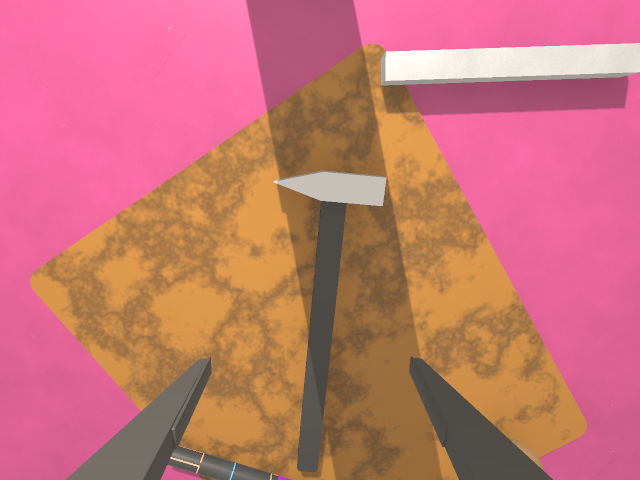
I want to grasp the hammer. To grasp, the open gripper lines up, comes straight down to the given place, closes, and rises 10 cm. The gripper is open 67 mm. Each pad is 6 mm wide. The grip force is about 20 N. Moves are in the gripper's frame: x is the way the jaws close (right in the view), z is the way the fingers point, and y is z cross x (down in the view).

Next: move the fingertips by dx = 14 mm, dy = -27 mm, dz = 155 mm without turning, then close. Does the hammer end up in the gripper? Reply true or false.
true

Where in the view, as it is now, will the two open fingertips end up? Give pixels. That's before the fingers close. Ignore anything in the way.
(285, 212) and (375, 213)

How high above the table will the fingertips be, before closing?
9 mm
